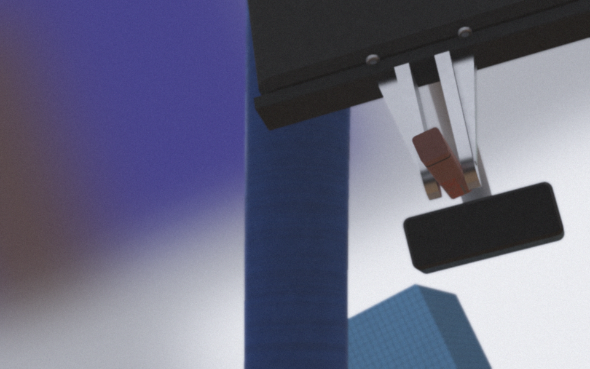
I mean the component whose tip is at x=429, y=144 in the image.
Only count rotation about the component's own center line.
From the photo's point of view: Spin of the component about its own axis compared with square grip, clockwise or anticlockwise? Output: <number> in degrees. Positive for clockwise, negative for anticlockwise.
-10
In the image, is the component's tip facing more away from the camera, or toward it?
Toward
